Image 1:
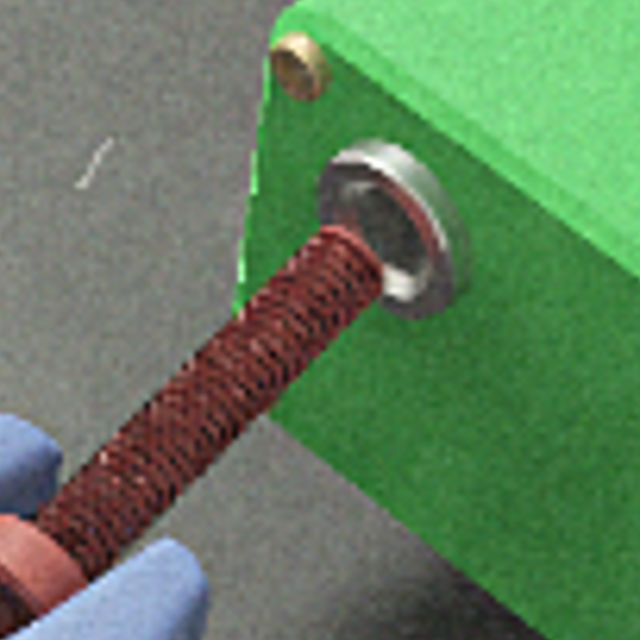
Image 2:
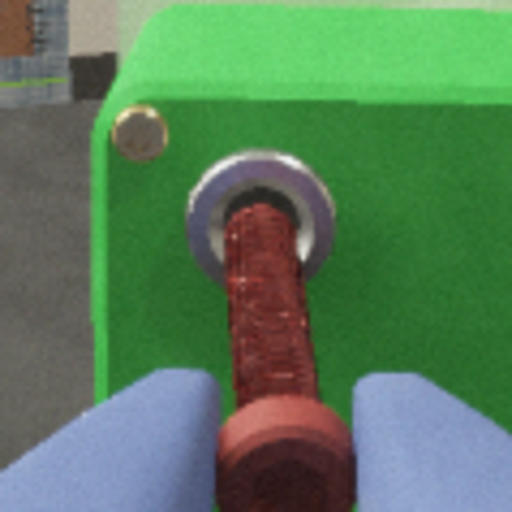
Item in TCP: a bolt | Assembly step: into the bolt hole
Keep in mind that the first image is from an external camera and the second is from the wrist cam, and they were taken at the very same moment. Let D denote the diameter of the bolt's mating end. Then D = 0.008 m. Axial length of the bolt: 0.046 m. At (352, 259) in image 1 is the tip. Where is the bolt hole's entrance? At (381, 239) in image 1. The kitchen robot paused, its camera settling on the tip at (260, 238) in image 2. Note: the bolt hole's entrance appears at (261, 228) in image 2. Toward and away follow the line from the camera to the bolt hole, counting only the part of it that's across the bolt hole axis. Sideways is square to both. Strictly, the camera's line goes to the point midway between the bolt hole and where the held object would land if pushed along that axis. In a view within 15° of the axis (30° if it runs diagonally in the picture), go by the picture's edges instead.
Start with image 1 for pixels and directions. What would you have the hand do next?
Tilt the bolt's back end 9° up in the image and 8° toward the camera, pivoting on its tip. Then push it straight in.
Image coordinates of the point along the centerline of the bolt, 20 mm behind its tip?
(204, 408)
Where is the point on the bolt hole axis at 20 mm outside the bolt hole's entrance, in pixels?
(222, 348)
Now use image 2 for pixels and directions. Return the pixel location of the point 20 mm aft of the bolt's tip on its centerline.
(270, 333)
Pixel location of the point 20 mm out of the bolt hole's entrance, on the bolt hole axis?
(257, 282)
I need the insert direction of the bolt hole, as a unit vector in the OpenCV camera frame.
[-0.03, -0.26, 0.97]
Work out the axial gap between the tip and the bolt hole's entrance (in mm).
3.6
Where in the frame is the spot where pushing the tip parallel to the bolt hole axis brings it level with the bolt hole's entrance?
(260, 229)
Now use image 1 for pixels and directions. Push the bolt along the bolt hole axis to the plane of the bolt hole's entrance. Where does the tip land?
(381, 239)
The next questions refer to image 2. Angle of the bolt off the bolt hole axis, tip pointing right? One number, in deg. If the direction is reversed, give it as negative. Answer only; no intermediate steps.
-5
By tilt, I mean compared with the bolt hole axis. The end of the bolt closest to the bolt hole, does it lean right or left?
It leans left.
